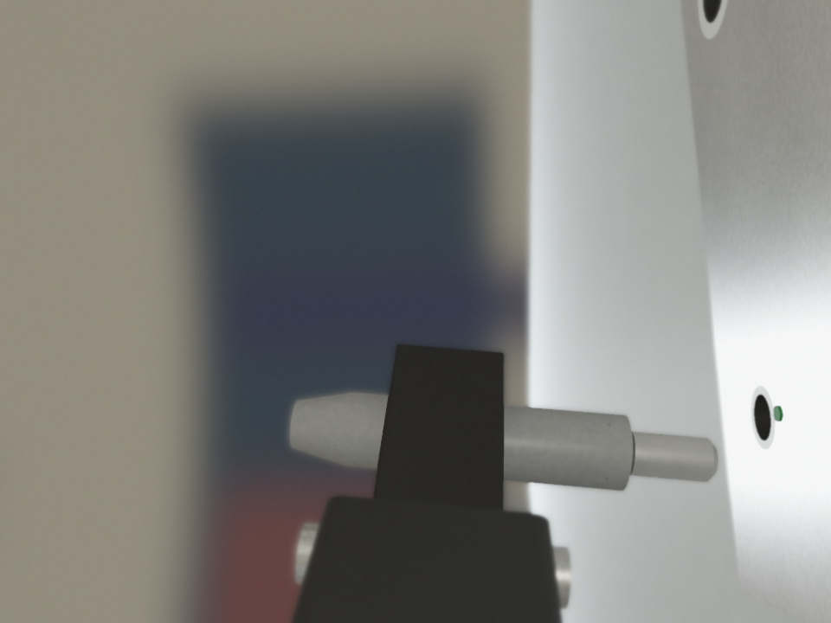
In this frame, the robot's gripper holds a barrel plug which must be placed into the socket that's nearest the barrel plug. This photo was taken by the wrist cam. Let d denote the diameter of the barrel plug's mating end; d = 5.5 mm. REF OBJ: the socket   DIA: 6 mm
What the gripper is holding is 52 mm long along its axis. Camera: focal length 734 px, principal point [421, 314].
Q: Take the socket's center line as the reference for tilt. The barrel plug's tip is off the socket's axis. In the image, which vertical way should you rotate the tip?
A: Up
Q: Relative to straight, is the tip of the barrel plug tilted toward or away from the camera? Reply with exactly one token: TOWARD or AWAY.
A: AWAY
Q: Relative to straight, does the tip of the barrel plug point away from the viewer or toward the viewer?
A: away
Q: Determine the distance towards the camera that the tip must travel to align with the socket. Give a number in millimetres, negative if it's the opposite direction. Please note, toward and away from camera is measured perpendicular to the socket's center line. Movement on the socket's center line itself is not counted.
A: -3.3
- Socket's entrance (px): [762, 417]
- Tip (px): [712, 460]
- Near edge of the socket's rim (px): [771, 416]
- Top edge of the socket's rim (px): [760, 394]
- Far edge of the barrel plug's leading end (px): [707, 460]
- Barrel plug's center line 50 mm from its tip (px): [312, 425]
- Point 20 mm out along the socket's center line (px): [604, 420]
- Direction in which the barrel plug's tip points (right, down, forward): [1.00, 0.08, -0.04]
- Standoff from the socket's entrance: 7.6 mm
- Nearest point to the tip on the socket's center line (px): [701, 418]
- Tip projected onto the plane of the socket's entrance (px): [776, 459]
